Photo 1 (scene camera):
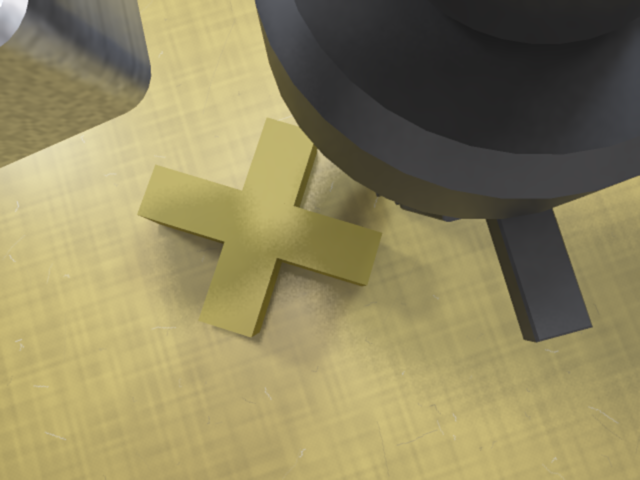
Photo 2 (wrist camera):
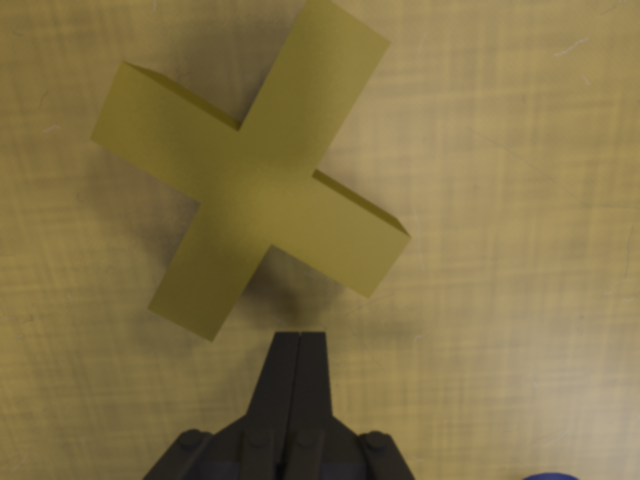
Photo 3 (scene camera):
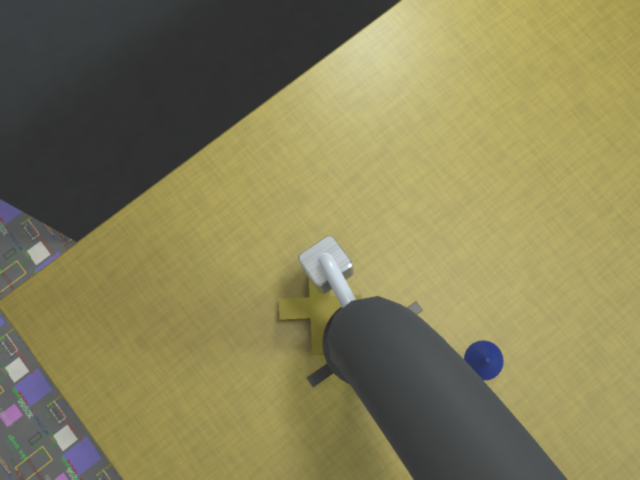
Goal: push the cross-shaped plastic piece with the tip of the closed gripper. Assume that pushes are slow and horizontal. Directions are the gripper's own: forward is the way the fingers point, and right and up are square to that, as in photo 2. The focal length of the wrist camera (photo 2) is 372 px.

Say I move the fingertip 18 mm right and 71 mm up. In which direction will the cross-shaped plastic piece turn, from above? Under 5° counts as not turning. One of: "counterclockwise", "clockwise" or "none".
counterclockwise
